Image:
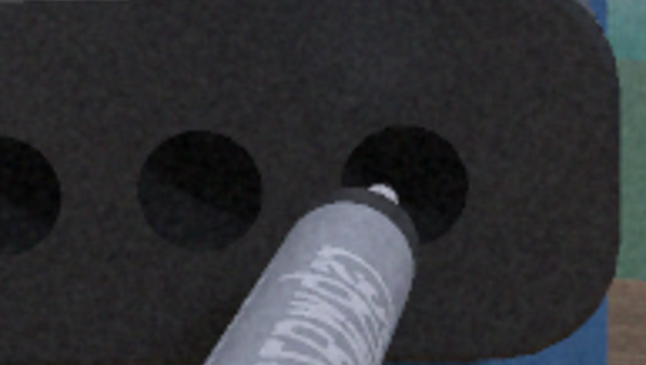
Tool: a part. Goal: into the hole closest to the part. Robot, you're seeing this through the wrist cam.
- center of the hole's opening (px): [404, 186]
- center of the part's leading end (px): [387, 188]
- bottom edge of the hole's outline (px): [402, 247]
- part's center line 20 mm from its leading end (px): [353, 253]
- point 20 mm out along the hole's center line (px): [406, 260]
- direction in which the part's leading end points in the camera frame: [0.20, -0.20, 0.96]
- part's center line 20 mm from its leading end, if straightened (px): [387, 268]
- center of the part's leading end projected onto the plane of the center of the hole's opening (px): [386, 153]
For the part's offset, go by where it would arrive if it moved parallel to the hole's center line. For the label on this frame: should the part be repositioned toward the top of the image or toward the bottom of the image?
Bottom
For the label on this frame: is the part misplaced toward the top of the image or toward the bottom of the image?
Top
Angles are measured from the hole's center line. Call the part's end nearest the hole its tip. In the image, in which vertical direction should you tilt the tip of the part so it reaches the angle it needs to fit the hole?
Up
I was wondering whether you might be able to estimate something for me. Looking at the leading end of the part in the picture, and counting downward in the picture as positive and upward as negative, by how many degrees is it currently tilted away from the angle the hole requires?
+2°
